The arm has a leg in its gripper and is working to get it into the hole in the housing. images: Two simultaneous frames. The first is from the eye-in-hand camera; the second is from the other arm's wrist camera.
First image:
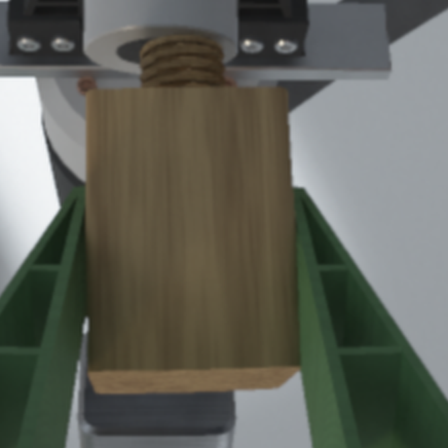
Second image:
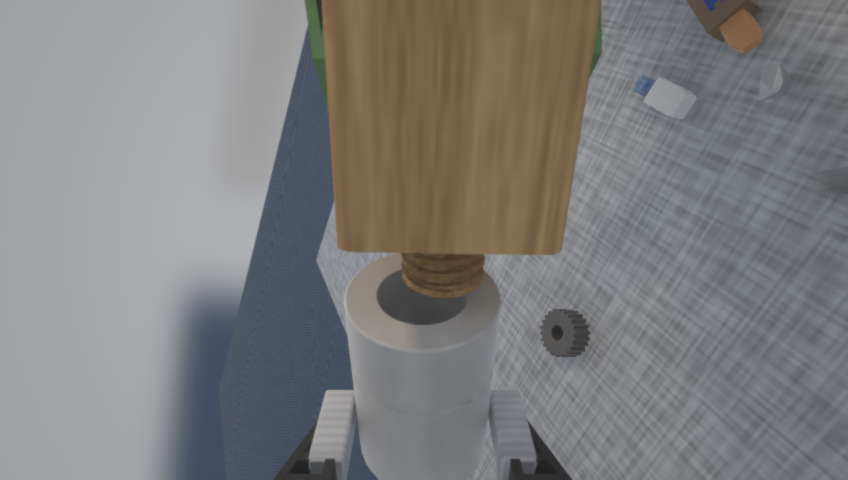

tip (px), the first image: x=181, y=50
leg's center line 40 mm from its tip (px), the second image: x=451, y=52
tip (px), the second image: x=442, y=276
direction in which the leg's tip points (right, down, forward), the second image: [-0.02, 0.89, 0.46]
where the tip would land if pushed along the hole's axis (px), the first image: x=181, y=46
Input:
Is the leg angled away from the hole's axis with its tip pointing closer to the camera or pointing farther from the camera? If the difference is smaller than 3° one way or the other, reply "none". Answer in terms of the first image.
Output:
farther
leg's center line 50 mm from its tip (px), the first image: x=189, y=321
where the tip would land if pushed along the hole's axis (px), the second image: x=442, y=280
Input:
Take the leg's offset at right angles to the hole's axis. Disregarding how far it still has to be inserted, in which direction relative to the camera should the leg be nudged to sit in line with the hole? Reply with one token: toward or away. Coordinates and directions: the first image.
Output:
away
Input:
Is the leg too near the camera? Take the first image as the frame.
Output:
Yes
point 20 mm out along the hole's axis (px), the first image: x=160, y=156
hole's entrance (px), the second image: x=422, y=293
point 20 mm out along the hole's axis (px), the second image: x=422, y=197
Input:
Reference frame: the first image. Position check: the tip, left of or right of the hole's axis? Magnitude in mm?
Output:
right, 3.9 mm
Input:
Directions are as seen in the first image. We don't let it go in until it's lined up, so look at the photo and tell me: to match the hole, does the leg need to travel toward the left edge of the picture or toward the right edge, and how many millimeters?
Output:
Toward the left edge, 3.9 mm
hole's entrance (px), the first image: x=160, y=52
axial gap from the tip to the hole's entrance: 0.9 mm
